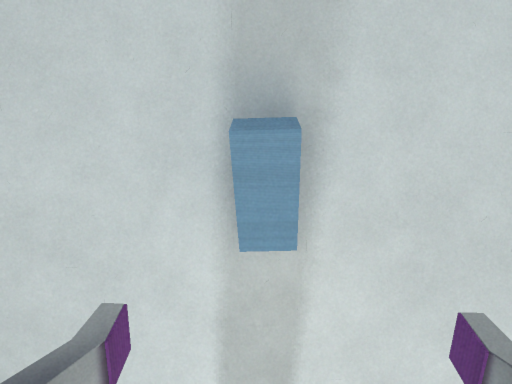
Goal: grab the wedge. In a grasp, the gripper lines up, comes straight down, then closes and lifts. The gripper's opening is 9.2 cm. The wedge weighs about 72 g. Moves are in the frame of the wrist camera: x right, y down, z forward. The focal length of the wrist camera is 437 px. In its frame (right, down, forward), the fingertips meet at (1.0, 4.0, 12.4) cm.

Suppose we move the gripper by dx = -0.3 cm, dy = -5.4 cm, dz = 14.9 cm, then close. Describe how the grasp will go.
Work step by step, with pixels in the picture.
Open fingertips: (193, 166) and (340, 170)
Their height above the table: 1.6 cm
Way in: clear.
The fingers overlap it by 1.6 cm from their tips.
Width at the pads: 4.0 cm
Once gripped, the pads press on it head-on.
Weight: about 72 g
Center of mass: (266, 173), 0.4 cm horizontally from the middle of where it's gripped
The pads can hold that.
Answer: It's held firmly, and lifts cleanly.
